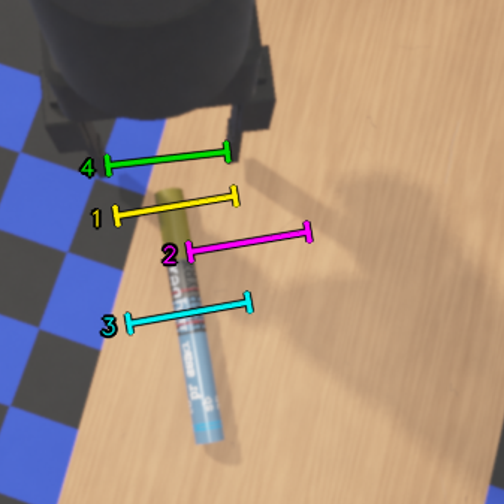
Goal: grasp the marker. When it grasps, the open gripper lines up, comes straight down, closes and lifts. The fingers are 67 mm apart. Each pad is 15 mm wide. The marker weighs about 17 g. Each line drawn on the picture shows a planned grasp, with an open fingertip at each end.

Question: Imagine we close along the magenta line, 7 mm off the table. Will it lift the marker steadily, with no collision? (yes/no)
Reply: no
